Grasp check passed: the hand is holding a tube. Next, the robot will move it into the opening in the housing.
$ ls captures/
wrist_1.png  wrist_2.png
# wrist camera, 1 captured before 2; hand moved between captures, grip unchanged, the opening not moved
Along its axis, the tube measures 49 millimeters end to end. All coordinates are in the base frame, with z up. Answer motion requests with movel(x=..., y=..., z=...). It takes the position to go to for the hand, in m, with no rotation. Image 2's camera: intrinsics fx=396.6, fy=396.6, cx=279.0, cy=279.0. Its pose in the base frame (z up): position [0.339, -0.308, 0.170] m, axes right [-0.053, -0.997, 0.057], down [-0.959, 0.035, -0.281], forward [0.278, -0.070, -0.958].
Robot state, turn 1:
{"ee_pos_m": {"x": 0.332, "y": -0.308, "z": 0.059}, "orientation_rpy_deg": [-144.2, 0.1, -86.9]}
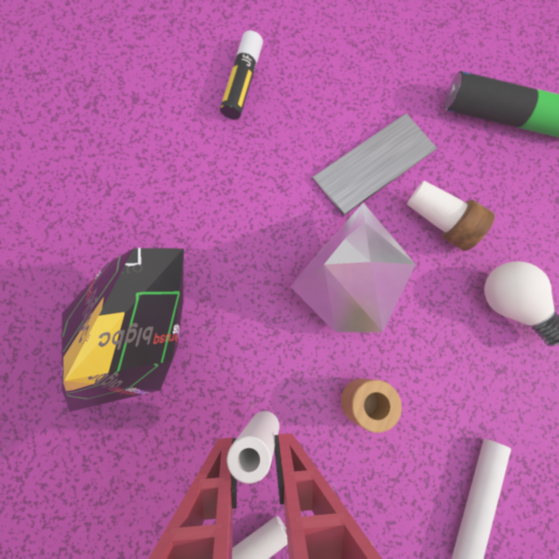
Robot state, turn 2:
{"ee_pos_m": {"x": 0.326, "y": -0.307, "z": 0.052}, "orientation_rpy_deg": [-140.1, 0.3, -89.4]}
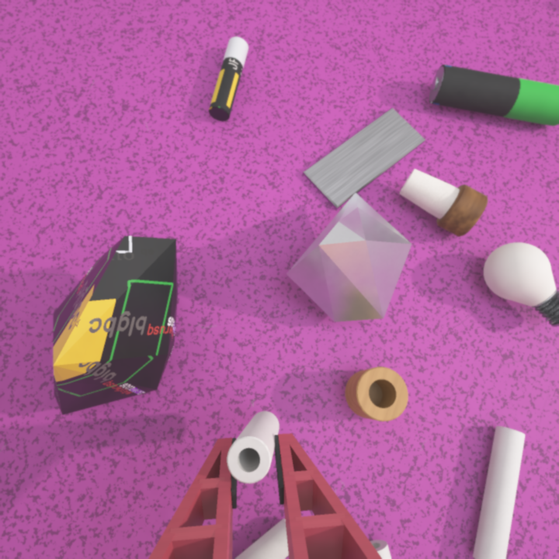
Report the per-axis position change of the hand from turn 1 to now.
{"x": -0.006, "y": 0.001, "z": -0.007}
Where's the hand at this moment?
{"x": 0.326, "y": -0.307, "z": 0.052}
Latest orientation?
[-140.1, 0.3, -89.4]
